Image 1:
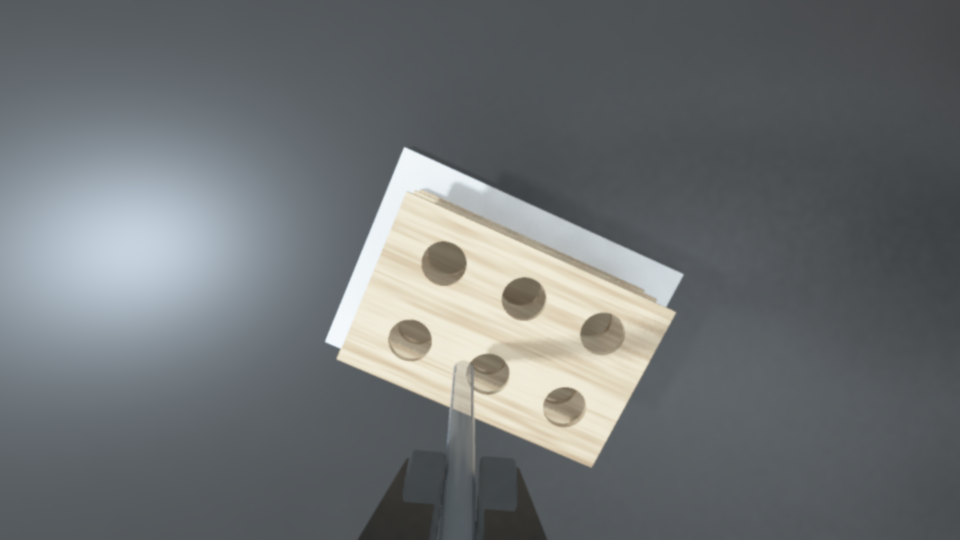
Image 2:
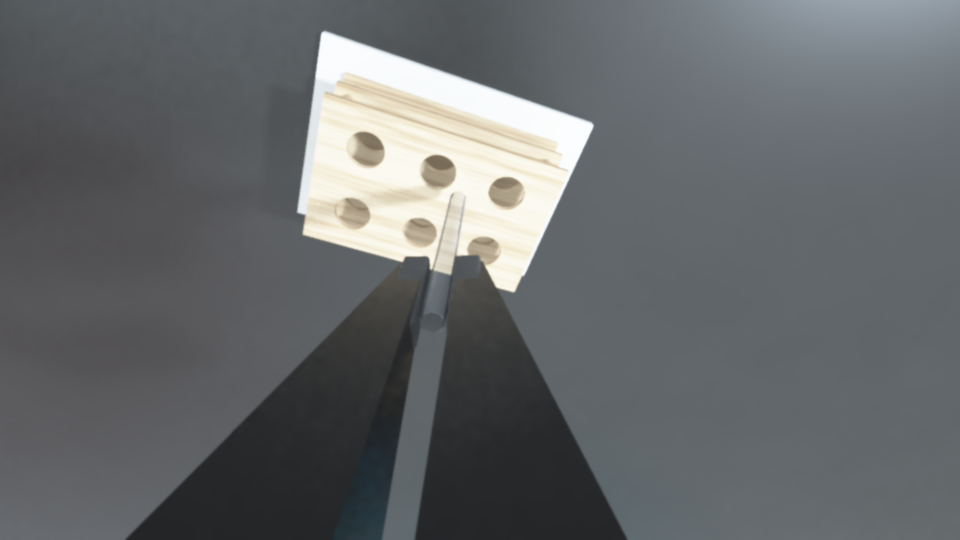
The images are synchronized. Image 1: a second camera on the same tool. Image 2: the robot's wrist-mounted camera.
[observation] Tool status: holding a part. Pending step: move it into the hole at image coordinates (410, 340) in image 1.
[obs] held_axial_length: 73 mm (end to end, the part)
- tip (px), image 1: (463, 370)
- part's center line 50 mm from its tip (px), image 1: (459, 482)
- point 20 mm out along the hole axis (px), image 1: (398, 364)
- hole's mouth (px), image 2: (506, 193)
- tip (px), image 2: (458, 198)
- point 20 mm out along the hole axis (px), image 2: (508, 218)
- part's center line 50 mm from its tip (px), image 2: (442, 271)
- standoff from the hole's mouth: 11.3 mm
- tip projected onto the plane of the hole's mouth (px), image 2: (459, 185)
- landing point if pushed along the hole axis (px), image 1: (465, 356)
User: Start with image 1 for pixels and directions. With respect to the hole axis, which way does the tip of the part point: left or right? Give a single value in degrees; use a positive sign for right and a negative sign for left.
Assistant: -3
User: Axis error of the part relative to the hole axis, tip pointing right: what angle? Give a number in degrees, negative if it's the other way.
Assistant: -3
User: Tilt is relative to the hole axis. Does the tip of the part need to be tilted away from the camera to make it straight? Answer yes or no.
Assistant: yes
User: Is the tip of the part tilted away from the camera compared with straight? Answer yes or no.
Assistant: no
